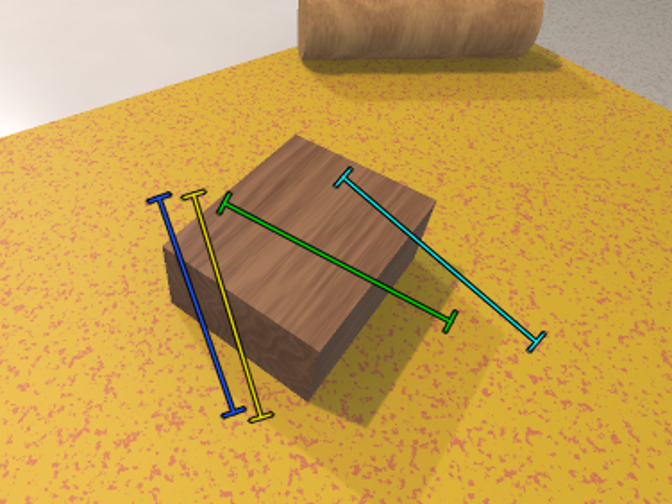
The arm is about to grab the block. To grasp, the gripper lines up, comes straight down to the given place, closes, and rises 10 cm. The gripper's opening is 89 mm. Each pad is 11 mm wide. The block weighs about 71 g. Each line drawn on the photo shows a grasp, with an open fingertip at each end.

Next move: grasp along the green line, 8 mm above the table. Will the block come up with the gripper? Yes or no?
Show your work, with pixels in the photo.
Open fingertips: (224, 203) and (450, 321)
Way in: clear.
The fingers overlap it by 22 mm from their tips.
Width at the pads: 56 mm
Once gripped, the pads press on it head-on.
Weight: about 71 g
Center of mass: (300, 252), 9 mm horizontally from the middle of where it's gripped
The pads can hold that.
Answer: Yes
